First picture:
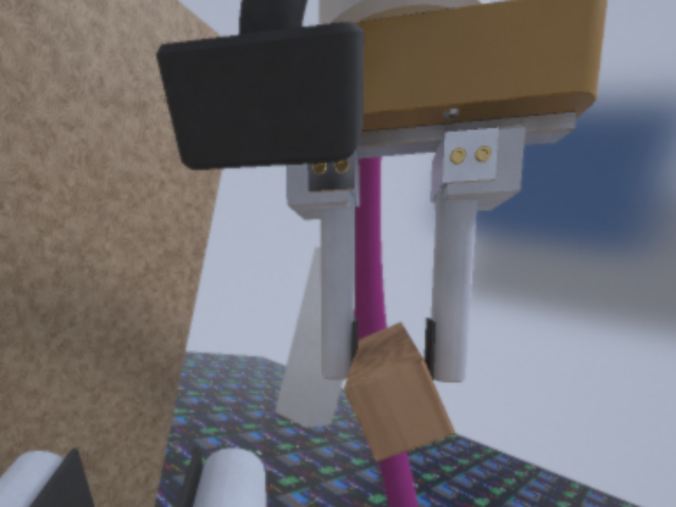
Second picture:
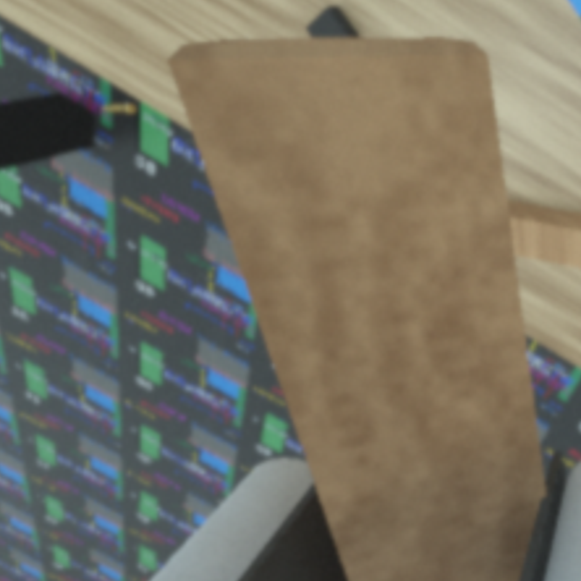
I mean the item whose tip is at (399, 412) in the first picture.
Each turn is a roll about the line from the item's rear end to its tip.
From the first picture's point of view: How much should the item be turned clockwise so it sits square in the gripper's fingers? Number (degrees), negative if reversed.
24
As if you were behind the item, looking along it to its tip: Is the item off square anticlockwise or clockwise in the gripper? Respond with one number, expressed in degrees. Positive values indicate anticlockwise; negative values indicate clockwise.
-24
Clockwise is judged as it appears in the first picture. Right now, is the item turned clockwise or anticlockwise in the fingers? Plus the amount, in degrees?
24° anticlockwise
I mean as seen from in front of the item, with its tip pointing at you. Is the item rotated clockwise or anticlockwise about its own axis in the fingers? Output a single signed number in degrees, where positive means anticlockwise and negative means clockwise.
24
